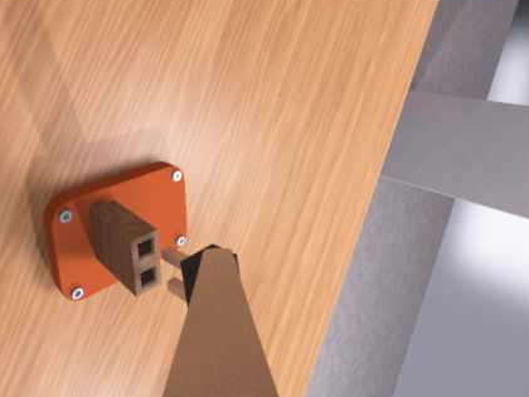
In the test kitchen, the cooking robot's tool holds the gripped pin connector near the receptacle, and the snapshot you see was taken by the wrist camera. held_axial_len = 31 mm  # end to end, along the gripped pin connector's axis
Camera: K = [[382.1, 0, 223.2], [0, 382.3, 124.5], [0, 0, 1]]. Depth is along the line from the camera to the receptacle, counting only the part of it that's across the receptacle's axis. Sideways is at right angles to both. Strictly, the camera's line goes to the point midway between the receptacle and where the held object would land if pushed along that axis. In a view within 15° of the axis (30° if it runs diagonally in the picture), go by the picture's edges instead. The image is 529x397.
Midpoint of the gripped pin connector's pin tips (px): (168, 268)
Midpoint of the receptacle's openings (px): (147, 263)
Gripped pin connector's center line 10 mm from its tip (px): (185, 278)
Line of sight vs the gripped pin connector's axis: 41°
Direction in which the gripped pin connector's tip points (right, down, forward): [-0.67, -0.06, 0.74]
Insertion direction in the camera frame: [-0.69, -0.19, 0.70]
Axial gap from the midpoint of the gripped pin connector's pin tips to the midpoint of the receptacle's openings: 7 mm
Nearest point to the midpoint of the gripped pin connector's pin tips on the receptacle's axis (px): (158, 272)
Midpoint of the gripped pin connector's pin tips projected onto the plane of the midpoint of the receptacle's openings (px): (157, 259)
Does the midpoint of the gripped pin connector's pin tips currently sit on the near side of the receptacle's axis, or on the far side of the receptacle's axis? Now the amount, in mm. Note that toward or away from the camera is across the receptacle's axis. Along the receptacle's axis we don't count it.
3 mm to the far side
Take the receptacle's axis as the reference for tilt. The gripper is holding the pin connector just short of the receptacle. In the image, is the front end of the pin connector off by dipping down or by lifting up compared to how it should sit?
down
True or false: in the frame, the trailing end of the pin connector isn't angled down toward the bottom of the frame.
True
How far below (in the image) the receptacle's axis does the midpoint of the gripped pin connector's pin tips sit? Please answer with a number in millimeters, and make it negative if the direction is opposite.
-3
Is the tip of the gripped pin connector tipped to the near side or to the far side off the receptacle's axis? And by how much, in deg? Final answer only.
7° to the far side
